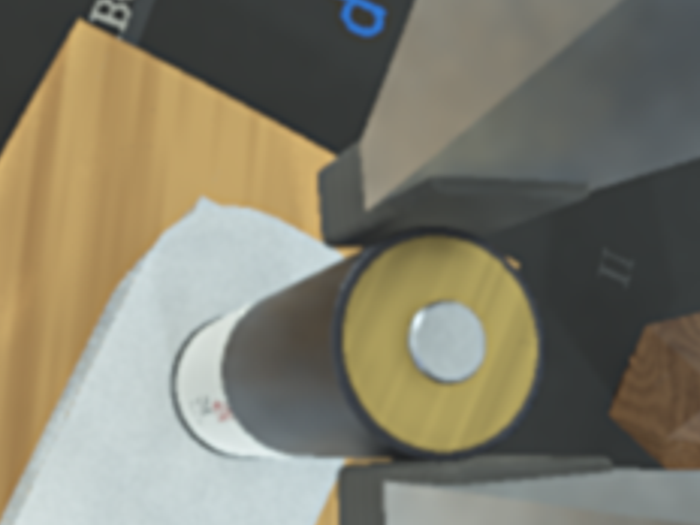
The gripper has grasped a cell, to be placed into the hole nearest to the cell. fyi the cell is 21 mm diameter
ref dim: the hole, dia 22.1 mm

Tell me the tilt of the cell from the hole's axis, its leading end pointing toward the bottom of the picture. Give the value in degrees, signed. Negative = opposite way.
-0.1
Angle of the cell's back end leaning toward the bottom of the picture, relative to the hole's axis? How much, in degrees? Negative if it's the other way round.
0.1
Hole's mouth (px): (241, 385)
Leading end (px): (244, 385)
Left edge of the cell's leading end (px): (176, 384)
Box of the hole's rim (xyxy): [170, 314, 310, 458]
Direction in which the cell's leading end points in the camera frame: [-0.19, 0.03, 0.98]
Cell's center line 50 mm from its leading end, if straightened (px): (362, 358)
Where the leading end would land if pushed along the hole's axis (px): (241, 385)
